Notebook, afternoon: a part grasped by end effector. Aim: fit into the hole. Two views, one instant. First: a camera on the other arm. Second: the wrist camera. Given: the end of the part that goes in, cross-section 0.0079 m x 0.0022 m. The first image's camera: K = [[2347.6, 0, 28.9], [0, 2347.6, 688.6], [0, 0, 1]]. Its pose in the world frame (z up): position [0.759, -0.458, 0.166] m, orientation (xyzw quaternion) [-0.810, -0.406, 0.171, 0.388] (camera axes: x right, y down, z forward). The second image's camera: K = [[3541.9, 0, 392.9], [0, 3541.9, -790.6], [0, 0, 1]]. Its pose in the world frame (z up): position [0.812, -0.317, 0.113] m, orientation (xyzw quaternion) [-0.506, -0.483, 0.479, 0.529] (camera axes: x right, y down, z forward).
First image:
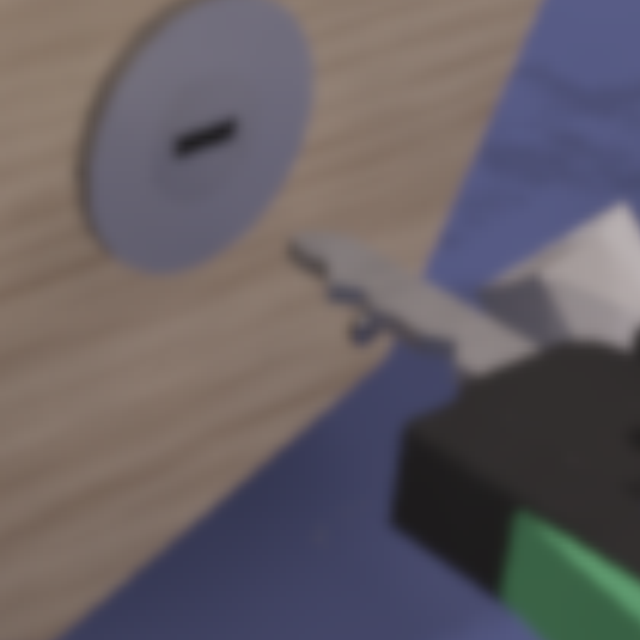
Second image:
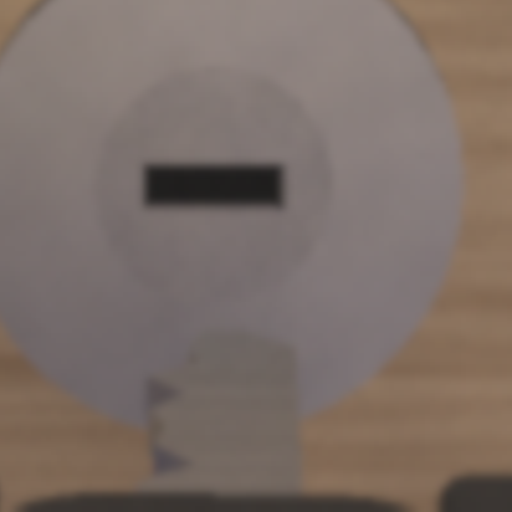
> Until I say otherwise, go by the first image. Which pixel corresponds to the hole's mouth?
[205, 138]

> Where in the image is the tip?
[297, 243]

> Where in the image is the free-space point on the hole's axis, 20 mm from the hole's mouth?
[344, 219]

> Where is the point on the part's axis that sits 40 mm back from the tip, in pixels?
[600, 428]

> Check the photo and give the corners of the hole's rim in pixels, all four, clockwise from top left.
[174, 136], [237, 115], [234, 139], [172, 160]

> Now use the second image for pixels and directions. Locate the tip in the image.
[222, 351]

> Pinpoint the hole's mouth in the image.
[214, 185]

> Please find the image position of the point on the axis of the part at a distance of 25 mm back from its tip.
[218, 498]

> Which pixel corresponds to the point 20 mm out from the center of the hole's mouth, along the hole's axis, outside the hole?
[223, 283]

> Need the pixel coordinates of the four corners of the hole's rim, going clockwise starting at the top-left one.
[144, 163], [285, 164], [284, 208], [143, 207]

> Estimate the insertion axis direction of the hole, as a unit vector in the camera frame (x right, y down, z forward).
[-0.07, 0.02, 1.00]

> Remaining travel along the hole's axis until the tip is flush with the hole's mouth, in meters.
0.0139 m

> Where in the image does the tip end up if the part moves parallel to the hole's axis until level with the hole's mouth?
[216, 278]

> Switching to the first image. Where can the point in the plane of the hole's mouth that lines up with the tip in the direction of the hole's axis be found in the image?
[202, 186]

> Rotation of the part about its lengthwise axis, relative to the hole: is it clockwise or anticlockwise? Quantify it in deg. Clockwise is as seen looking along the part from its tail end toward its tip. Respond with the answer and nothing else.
0°

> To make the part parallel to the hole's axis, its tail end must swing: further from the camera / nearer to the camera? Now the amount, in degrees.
further, 2°

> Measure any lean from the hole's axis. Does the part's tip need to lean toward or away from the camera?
It needs to lean toward the camera.

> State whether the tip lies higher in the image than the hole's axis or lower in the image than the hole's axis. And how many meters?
lower, 0.0042 m

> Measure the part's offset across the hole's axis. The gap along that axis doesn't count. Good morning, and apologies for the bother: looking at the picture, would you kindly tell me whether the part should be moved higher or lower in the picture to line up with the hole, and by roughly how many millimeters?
Higher, by 4.2 mm

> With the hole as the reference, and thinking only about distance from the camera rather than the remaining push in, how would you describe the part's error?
Further from the camera than the target
